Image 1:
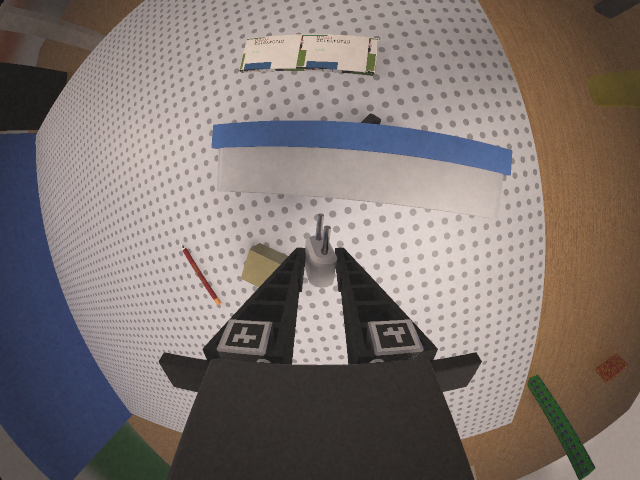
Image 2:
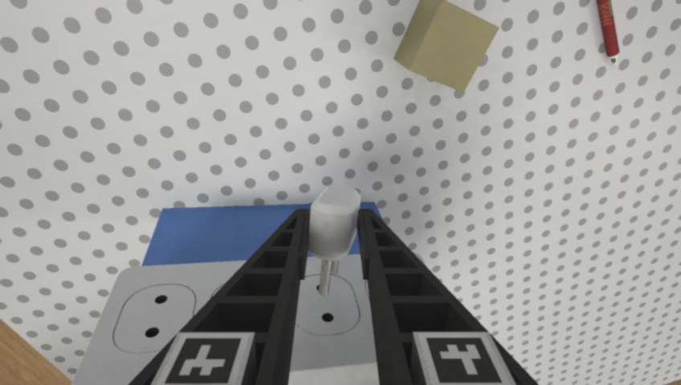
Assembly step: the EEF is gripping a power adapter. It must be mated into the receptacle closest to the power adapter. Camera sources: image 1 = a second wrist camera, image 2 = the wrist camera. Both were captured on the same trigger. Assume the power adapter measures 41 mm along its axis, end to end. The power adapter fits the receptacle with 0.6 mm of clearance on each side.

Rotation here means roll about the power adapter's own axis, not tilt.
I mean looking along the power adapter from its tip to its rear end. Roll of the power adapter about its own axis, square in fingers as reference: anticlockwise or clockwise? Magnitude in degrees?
12° anticlockwise
